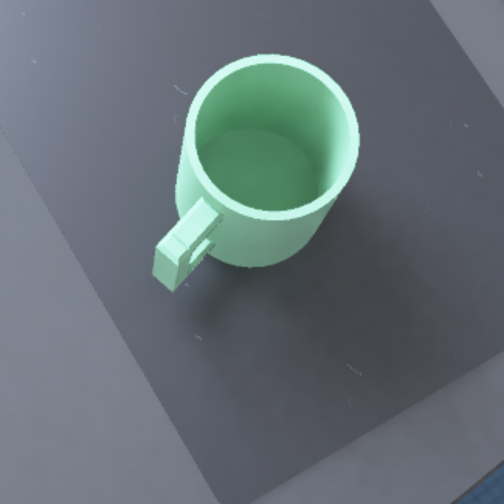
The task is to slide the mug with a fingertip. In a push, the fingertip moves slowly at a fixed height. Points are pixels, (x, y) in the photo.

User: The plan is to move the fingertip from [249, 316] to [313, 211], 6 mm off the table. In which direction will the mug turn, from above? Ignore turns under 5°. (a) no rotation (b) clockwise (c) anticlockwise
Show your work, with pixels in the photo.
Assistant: In the photo, it goes mostly up.
The center of mass is at [249, 181]. Projected to the push's height, it's at [242, 200].
The push's line passes right of the center of mass.
Pushing up, right of the center of mass, turns it counterclockwise.
Answer: c
